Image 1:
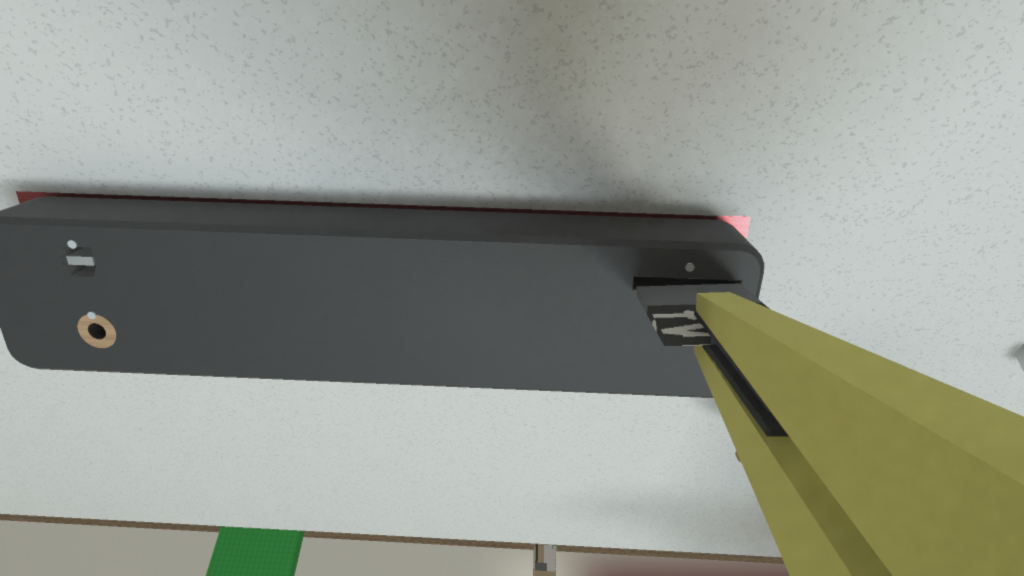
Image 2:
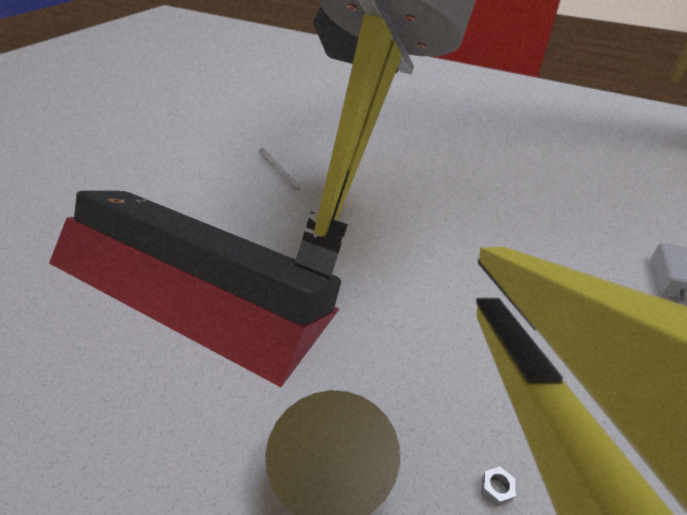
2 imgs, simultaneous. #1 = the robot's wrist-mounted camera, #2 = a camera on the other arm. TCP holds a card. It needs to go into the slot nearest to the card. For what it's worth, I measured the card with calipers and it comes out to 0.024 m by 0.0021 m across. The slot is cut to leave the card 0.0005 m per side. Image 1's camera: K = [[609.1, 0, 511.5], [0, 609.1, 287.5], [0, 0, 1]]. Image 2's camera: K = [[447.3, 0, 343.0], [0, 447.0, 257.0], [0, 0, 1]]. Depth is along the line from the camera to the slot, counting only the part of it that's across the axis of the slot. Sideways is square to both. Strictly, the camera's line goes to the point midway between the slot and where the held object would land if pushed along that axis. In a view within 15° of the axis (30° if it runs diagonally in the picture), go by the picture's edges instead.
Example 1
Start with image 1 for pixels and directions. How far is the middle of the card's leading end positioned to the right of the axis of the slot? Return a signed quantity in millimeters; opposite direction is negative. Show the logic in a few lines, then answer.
Leading end at (687, 289), slot at (686, 285)
Gap along the axis ≈ 1.6 mm
Pushed straight in, it lands at (686, 286)
Its miss has a component of 1.0 px to the left
Scale that way ≈ 4.37 px/mm
Offset = 1.0 / 4.37 = 0.2 mm
So: -0.2
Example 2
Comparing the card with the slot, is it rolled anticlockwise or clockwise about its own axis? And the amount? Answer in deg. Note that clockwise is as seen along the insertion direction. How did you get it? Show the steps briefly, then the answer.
Across its leading end, its midline runs from (636, 290) to (740, 287)
Matched to the slot, that would run from (636, 287) to (739, 291)
So it's rolled about 4° anticlockwise
So: anticlockwise, 4 deg
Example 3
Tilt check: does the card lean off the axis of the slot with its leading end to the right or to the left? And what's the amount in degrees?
left, 4 deg
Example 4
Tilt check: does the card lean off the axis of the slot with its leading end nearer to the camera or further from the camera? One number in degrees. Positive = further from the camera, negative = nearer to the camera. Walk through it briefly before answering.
If it were straight, the card would be seen about 27° from end-on
It's seen about 22° from end-on
Its back end leans 27 - 22 = 5° nearer to the camera, so its leading end points further from the camera
So: 5
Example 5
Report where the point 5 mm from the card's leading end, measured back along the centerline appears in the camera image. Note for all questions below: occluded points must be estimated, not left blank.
(693, 295)
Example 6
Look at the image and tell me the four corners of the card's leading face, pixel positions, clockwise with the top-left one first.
(636, 286), (740, 283), (739, 291), (636, 294)
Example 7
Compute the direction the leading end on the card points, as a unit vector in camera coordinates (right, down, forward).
[0.03, -0.29, 0.96]
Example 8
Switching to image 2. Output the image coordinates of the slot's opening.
(312, 271)
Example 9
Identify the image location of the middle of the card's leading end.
(313, 268)
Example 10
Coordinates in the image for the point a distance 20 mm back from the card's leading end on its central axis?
(323, 237)
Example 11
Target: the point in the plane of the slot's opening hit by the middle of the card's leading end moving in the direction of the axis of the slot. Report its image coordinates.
(312, 271)
